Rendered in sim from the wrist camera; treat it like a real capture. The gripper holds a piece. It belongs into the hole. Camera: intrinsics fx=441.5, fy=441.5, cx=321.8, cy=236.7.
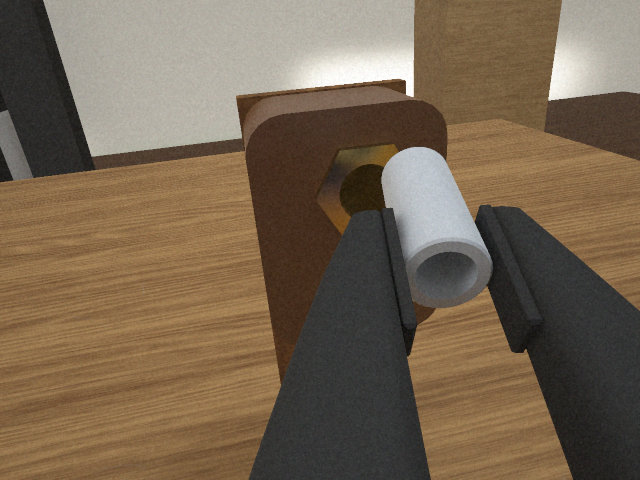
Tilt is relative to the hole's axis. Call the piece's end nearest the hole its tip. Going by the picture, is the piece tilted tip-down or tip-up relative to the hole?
tip-up
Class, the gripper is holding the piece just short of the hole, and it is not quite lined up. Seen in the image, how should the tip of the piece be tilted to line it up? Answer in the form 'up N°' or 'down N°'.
down 10°
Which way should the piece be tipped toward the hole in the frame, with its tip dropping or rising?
dropping
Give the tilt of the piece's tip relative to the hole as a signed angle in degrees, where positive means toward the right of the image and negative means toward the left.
+12°
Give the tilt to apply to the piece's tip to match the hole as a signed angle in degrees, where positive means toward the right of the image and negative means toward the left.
-12°
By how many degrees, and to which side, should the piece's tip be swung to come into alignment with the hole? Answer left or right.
12 degrees, left
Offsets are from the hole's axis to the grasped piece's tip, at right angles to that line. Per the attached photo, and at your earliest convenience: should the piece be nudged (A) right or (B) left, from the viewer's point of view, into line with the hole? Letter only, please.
B
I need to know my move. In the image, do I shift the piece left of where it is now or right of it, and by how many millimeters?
Left of it, 3.3 mm
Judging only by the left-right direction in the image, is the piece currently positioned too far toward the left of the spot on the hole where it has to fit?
No
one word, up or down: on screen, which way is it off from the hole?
up
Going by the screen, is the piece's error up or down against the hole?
The error is up on the screen.
